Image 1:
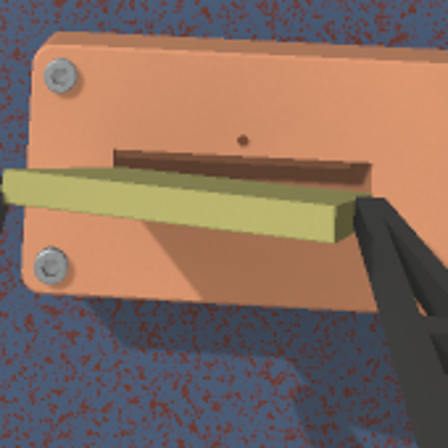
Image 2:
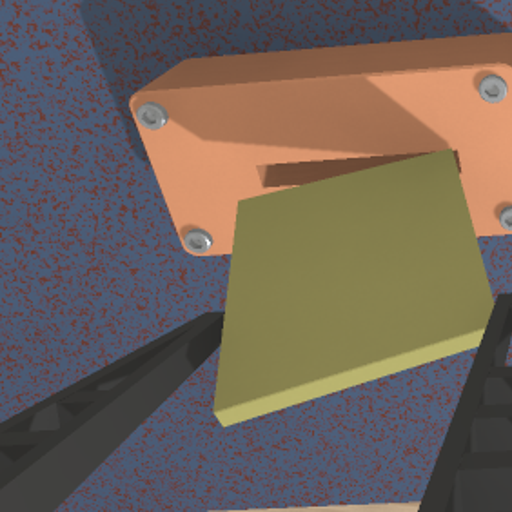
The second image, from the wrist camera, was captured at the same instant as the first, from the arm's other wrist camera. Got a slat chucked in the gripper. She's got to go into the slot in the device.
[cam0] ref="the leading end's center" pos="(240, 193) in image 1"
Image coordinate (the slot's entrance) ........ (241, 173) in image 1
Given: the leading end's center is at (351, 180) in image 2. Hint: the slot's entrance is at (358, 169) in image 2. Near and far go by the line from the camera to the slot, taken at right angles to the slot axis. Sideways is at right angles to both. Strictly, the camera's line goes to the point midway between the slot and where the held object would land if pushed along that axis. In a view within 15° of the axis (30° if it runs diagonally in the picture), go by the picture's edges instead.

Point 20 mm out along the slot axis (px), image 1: (252, 205)
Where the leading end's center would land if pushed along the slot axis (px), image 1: (236, 181)
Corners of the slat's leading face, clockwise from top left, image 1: (118, 166), (373, 193), (373, 221), (116, 192)
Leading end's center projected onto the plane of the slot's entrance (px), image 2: (361, 163)
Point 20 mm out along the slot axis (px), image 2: (329, 218)
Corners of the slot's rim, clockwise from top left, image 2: (255, 165), (457, 150), (461, 173), (262, 187)
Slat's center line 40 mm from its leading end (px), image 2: (362, 327)
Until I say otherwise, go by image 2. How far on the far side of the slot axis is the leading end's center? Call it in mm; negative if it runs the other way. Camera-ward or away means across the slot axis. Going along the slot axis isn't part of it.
-1.7
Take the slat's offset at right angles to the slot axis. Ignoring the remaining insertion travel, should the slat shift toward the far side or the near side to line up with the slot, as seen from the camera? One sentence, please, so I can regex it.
It should shift toward the far side.
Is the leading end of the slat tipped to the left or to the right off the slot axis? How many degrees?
Left, 22°
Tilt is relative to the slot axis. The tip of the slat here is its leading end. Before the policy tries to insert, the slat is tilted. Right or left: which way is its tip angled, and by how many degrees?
Left, 22 degrees
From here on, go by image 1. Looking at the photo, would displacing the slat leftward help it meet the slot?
No
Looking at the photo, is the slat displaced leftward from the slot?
Yes
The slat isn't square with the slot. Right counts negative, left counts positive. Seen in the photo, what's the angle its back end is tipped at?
12°
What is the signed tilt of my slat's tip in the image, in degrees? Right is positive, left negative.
12°
